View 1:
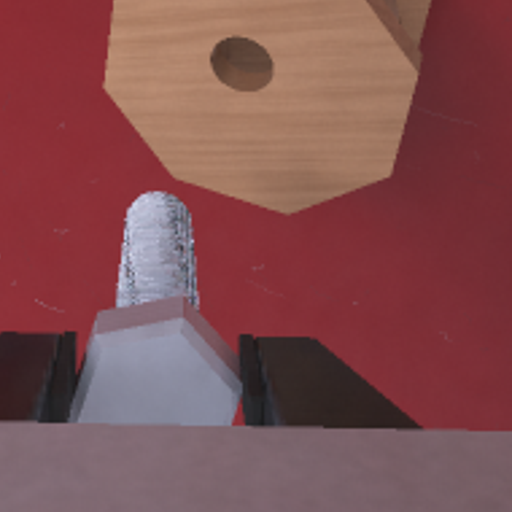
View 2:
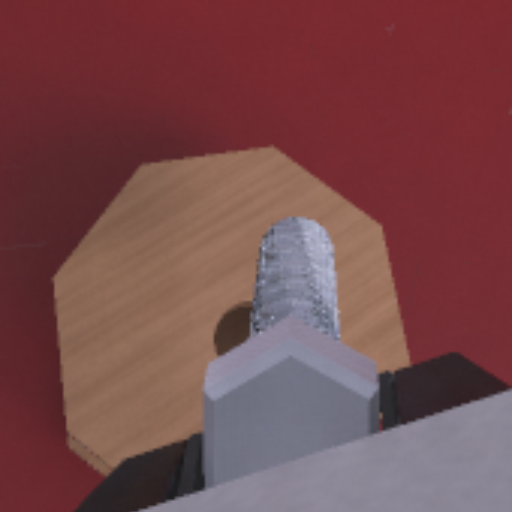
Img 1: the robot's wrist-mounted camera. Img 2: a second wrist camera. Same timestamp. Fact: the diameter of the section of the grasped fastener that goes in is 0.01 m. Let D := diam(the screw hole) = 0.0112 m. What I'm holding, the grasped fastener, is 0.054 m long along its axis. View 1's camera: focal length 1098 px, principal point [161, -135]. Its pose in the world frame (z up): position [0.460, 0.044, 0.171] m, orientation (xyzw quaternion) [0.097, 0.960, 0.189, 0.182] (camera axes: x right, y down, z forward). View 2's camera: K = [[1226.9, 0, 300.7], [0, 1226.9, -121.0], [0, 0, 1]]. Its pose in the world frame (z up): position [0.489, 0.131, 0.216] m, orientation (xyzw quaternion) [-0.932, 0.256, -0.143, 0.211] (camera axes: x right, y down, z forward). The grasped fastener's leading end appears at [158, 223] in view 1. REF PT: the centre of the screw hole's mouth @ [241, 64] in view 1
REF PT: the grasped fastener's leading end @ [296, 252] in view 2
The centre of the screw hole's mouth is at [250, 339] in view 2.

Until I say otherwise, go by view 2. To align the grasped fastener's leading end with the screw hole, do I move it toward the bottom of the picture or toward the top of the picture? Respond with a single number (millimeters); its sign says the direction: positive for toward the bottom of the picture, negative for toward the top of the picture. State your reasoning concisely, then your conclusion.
Tip at [296, 252], screw hole at [250, 339]
Gap along the axis ≈ 35.2 mm
Pushed straight in, it lands at [261, 297]
Its miss has a component of 41.7 px toward the top of the picture
Scale that way ≈ 6.76 px/mm
Offset = 41.7 / 6.76 = 6.2 mm
Answer: 6.2

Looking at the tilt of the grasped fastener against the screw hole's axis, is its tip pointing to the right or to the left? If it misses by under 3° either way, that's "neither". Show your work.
Tip at [296, 252]
50 mm back along its center line: [292, 422]
If it were straight, that would be at [377, 147]
The difference has a component of 75.3 px to the left
At about 10.51 px/mm, that's 75.3 / 10.51 = 7.2 mm
Its tail end leans asin(7.2 / 50) = 8° that way, so its tip points to the right
Answer: right

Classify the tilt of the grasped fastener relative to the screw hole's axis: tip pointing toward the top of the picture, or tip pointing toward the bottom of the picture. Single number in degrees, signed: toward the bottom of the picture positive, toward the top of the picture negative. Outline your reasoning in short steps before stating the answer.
Tip at [296, 252]
50 mm back along its center line: [292, 422]
If it were straight, that would be at [377, 147]
The difference has a component of 264.7 px toward the bottom of the picture
At about 11.07 px/mm, that's 264.7 / 11.07 = 23.9 mm
Its tail end leans asin(23.9 / 50) = 29° that way, so its tip points toward the top of the picture
Answer: -29
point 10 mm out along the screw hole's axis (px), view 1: [226, 98]
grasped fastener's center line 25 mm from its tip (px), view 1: [157, 290]
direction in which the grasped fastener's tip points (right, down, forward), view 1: [0.00, -0.01, 1.00]
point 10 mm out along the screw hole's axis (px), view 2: [258, 329]
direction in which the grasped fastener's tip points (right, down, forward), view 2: [0.00, -0.01, 1.00]
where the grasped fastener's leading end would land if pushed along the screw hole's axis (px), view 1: [221, 86]
